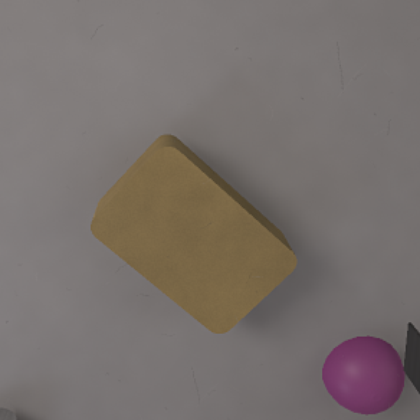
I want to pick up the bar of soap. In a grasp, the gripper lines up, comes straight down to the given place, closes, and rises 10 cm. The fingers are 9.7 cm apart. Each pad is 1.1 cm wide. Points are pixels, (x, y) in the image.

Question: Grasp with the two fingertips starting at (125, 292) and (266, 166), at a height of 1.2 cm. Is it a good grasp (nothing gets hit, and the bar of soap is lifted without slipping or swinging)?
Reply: Yes
